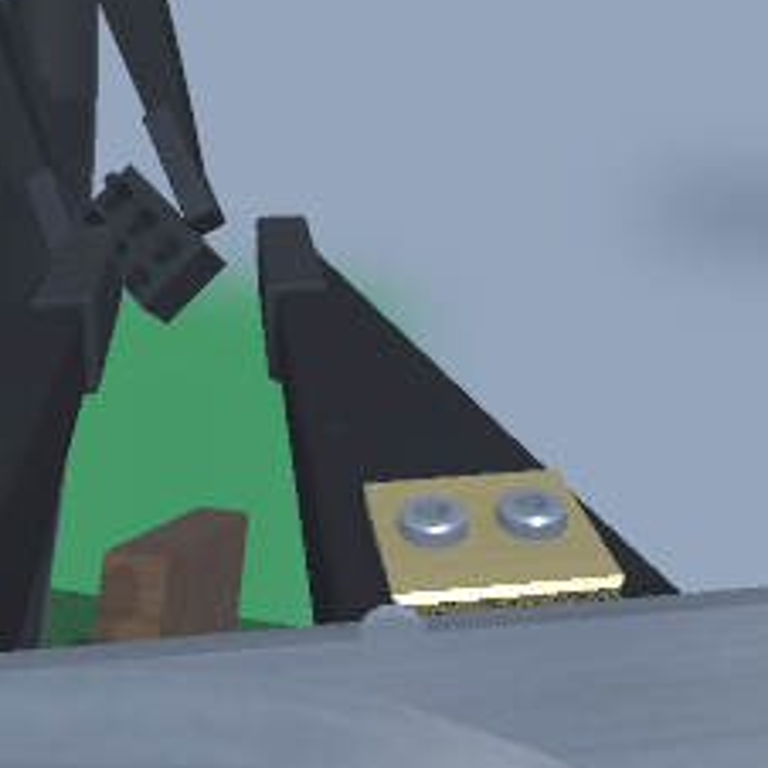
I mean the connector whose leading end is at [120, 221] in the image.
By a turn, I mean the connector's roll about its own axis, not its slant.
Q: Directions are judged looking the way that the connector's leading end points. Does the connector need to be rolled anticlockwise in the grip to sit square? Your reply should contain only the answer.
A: Yes
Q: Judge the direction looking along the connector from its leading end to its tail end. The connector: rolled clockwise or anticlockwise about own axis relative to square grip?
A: Anticlockwise
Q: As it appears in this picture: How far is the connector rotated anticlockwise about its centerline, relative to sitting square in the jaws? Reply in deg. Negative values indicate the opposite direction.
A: 18
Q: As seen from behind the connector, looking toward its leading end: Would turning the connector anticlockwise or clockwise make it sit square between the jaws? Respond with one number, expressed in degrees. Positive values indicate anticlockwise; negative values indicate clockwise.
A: 18
